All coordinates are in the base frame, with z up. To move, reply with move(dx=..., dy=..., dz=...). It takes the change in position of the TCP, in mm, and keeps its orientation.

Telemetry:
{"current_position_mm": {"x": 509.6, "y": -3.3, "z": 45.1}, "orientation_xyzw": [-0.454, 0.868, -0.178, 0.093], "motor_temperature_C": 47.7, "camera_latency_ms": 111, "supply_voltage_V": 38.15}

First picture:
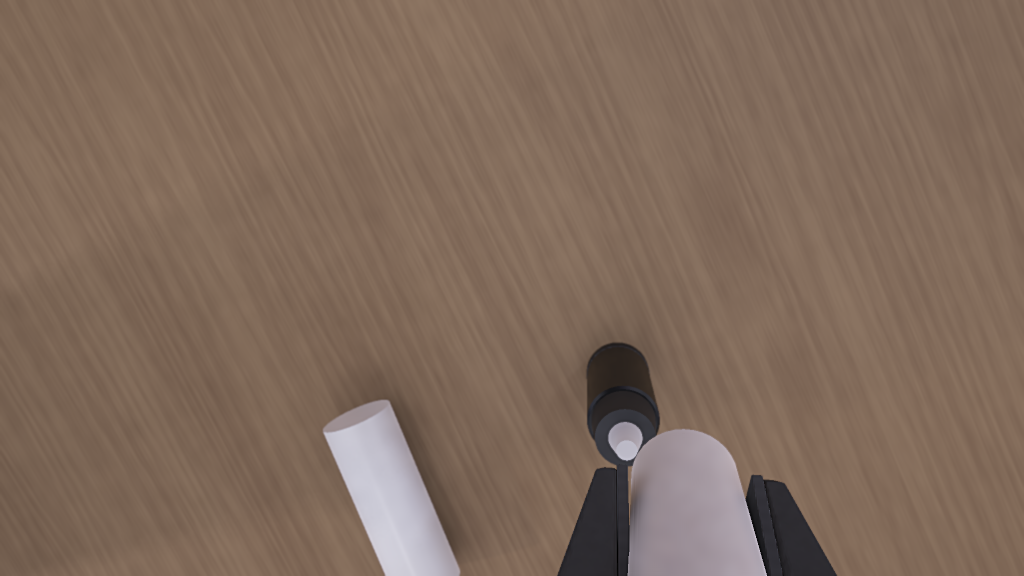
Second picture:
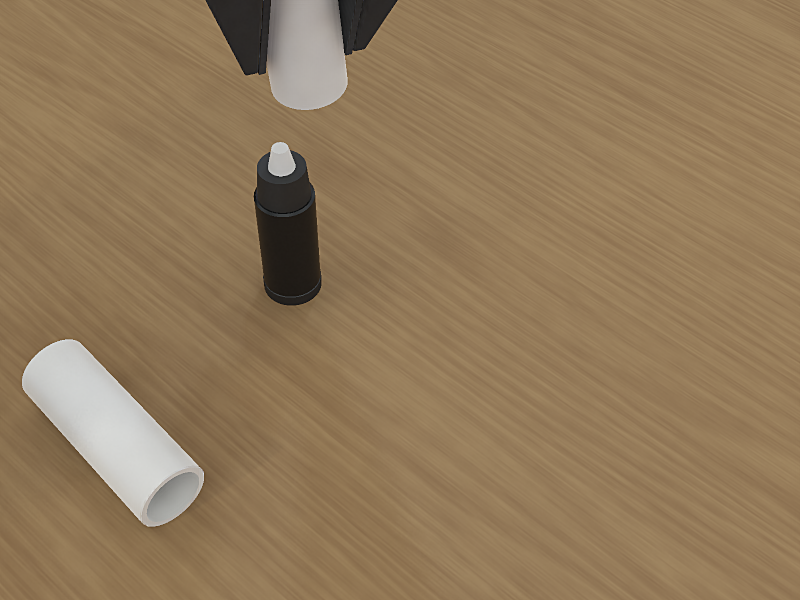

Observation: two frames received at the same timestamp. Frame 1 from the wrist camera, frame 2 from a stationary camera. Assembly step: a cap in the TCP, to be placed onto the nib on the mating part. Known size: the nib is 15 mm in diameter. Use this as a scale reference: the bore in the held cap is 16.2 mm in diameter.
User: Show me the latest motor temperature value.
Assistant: 47.7 C
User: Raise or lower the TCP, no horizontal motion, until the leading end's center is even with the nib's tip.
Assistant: move(dx=0.0, dy=0.0, dz=-17.2)
